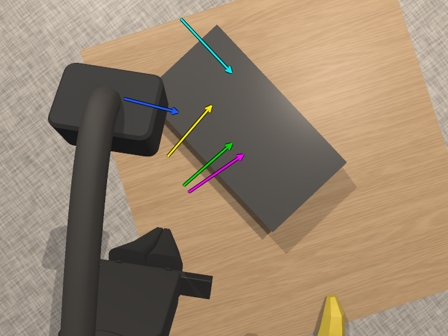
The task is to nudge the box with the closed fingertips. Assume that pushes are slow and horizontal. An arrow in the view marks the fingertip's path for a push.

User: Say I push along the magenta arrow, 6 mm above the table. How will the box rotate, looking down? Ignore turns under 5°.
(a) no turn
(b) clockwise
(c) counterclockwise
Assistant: c

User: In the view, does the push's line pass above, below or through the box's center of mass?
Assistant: Below it

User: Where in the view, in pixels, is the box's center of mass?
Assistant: (244, 129)

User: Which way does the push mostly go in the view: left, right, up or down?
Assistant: right

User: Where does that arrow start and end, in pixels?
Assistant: From (189, 191) to (242, 155)
